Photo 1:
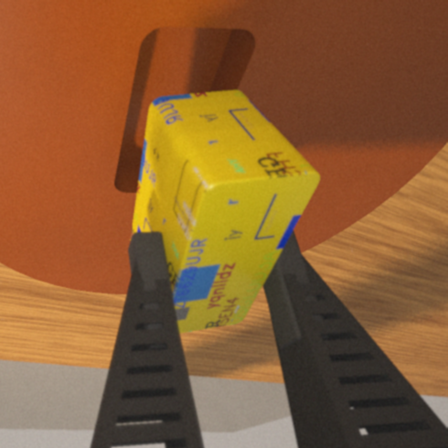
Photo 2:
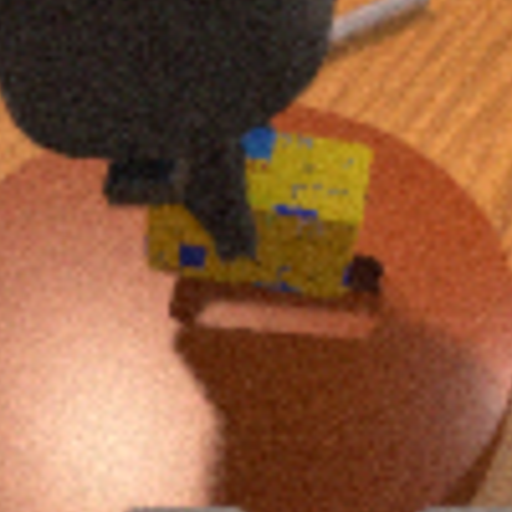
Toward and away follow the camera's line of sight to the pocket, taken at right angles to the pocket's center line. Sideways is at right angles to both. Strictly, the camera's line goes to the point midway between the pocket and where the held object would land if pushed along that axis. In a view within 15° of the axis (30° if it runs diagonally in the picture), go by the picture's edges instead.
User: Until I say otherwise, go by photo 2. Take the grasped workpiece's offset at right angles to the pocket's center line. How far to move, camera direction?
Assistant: 1.4 mm toward the camera.

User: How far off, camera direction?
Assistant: 1.4 mm too far from the camera.

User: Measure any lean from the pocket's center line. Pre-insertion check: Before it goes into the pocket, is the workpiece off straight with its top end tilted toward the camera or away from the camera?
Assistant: Its top end is tilted 9° toward the camera.

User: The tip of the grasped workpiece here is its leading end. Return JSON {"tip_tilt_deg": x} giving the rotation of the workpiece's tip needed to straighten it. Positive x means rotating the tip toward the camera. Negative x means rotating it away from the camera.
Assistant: {"tip_tilt_deg": 9}

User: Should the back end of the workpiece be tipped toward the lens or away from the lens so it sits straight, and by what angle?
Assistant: Away from the lens, 9°

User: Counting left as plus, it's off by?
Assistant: 5.3 mm

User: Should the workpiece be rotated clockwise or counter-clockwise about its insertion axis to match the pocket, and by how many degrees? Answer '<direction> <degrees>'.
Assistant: clockwise 2

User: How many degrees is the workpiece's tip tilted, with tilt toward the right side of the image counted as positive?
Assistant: -8°

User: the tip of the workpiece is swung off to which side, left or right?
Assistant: left
